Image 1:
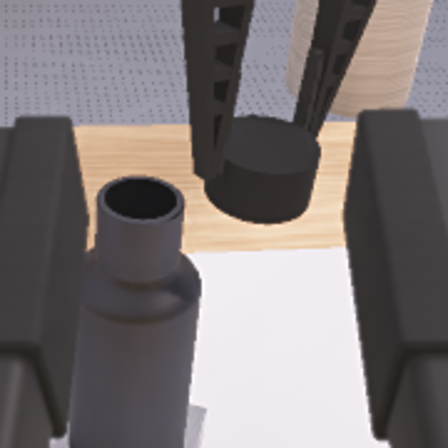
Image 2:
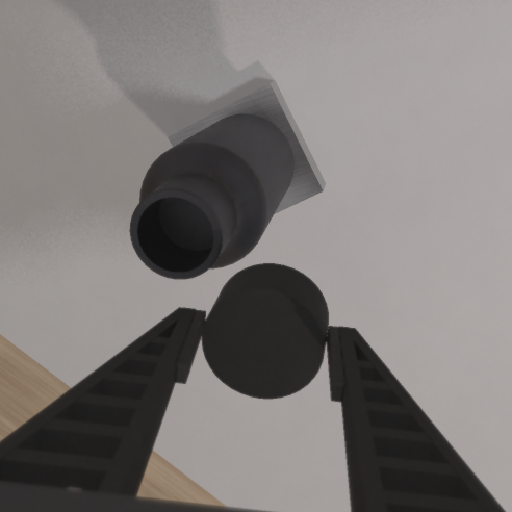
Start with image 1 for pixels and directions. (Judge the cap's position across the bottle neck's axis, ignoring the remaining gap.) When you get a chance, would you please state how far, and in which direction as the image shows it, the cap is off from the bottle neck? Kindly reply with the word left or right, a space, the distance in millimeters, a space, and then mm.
right 30 mm
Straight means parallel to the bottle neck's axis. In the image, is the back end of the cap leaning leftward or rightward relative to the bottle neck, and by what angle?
Rightward, 2°
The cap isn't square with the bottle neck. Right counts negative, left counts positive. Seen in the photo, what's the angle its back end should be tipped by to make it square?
2°
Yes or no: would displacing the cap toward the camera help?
Yes
